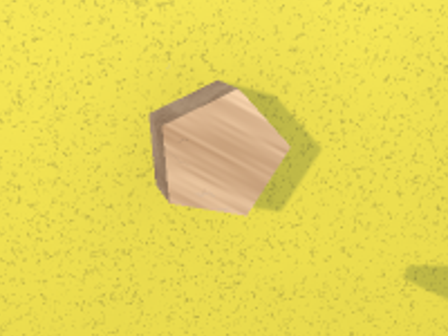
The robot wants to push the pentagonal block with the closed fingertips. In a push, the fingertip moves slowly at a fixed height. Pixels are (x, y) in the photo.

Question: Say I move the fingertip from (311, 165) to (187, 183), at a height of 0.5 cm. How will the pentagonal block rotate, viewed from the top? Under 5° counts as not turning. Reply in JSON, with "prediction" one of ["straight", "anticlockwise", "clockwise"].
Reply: {"prediction": "clockwise"}
